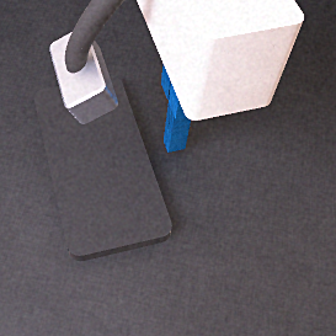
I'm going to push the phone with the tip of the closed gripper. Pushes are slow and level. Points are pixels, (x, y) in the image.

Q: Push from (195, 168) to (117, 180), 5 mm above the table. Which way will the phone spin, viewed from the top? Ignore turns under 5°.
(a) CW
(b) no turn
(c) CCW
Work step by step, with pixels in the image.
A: In the image, it goes mostly left.
The center of mass is at (97, 159).
The push's line passes below the center of mass.
Pushing left, below the center of mass, turns it clockwise.
Answer: a
